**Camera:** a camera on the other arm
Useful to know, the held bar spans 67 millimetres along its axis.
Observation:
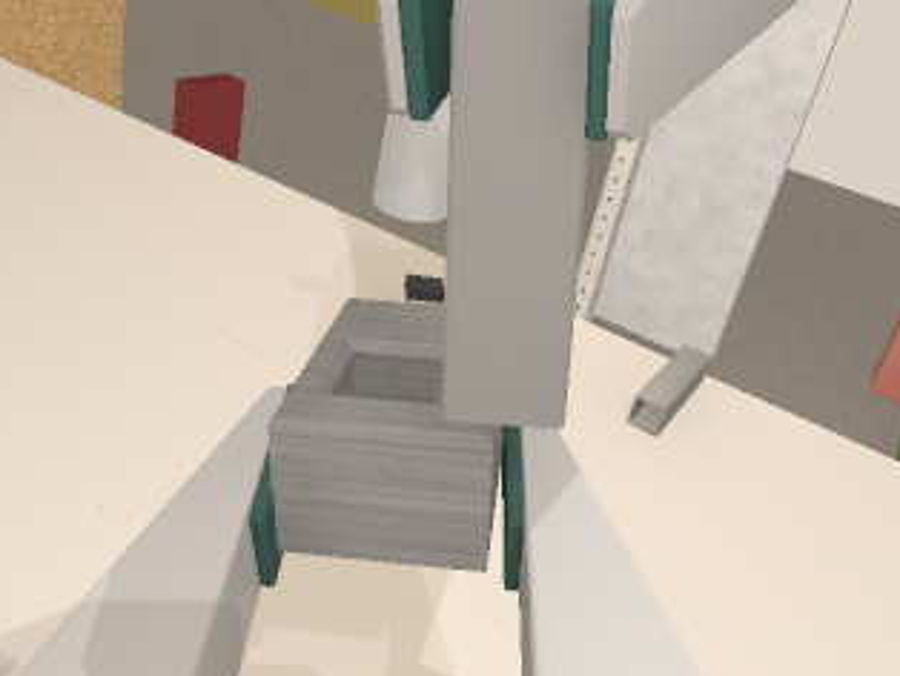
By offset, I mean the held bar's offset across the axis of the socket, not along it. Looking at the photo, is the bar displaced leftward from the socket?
No
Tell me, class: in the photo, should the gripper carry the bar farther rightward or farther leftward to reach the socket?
It should carry it farther leftward.
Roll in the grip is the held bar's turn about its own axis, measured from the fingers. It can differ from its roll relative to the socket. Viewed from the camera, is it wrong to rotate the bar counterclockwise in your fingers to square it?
Yes
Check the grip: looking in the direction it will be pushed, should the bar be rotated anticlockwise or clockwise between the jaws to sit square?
It should be rotated clockwise between the jaws.
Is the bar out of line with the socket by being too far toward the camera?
Yes
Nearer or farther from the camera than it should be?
nearer
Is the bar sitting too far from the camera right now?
No
